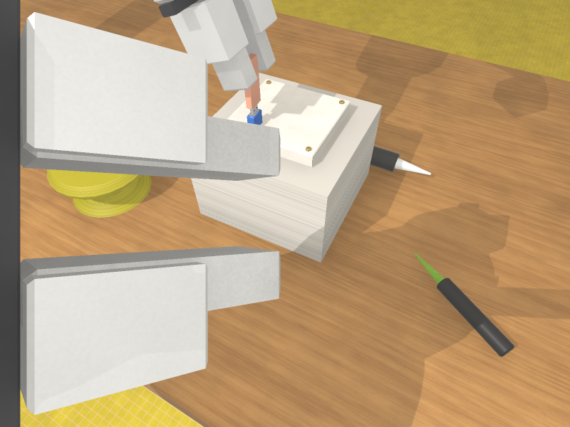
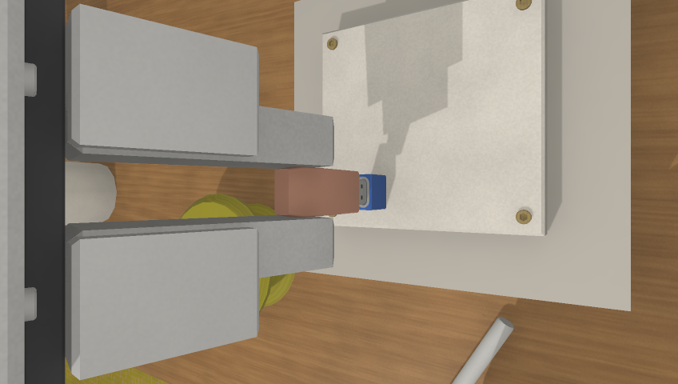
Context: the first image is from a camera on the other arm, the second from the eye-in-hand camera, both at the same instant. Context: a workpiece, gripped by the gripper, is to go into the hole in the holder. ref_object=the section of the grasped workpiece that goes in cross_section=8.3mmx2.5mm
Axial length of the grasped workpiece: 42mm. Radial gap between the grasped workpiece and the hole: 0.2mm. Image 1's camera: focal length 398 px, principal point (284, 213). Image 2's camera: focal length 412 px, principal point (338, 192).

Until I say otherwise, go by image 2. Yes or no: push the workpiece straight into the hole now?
Yes. It's lined up and straight, so guide it straight in.
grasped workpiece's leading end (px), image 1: (254, 112)
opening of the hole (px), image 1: (254, 112)
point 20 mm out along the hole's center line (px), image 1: (252, 88)
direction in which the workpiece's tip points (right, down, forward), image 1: [0.01, 0.65, 0.76]
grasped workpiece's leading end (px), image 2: (363, 192)
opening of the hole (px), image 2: (363, 192)
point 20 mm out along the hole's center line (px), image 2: (330, 192)
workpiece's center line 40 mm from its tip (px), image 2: (287, 192)
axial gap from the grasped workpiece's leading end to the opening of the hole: 0 mm
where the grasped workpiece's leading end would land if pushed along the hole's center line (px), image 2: (363, 192)
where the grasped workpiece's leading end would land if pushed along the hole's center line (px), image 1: (254, 112)
